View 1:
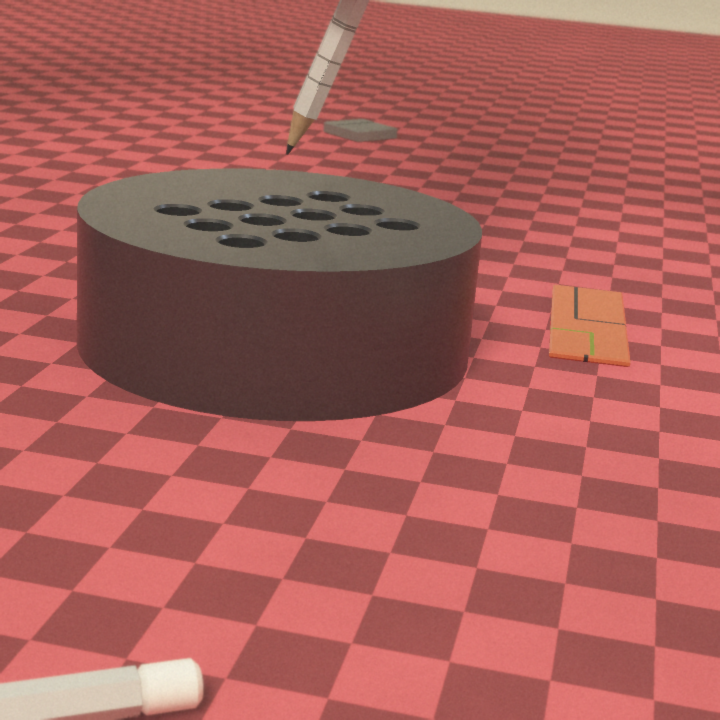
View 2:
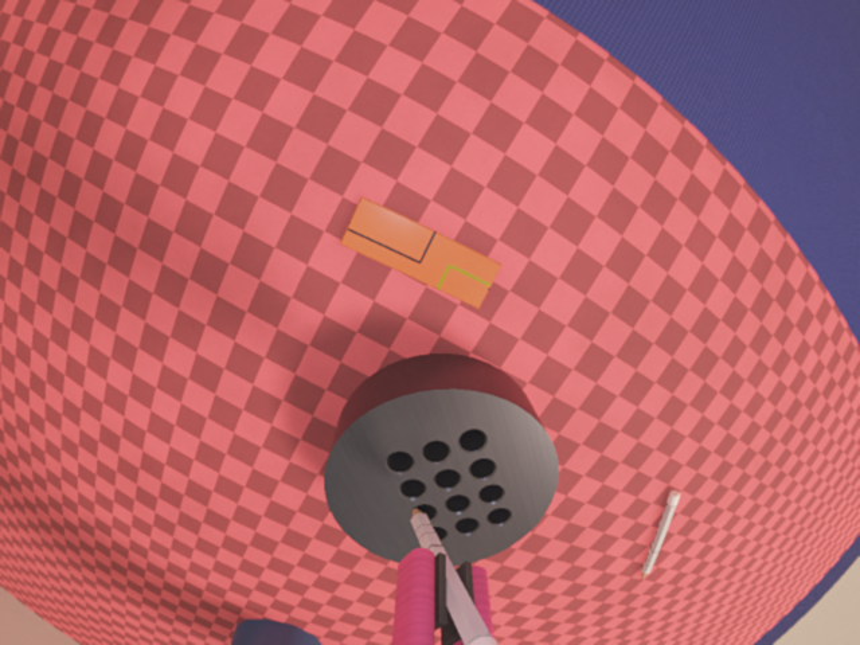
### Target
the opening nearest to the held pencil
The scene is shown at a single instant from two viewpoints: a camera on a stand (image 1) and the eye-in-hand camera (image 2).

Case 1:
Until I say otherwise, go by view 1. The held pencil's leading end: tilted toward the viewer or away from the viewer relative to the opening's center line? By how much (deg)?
away, 5°
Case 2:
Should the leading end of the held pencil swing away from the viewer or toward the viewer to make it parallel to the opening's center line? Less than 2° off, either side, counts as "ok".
toward
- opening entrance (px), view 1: (280, 200)
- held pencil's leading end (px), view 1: (286, 154)
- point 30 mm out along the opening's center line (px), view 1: (287, 90)
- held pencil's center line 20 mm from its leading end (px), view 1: (316, 87)
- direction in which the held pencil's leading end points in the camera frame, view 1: [-0.41, 0.83, 0.38]
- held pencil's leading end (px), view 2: (414, 508)
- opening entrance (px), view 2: (412, 489)
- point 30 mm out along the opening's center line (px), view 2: (413, 539)
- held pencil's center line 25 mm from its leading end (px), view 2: (426, 535)
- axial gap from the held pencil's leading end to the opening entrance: 12.8 mm
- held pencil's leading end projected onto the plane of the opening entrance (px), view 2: (413, 488)
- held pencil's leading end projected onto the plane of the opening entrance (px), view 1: (284, 200)
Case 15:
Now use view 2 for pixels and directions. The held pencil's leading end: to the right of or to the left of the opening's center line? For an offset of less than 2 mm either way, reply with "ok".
ok
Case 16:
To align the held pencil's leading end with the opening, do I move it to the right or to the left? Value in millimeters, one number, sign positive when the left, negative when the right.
0.4
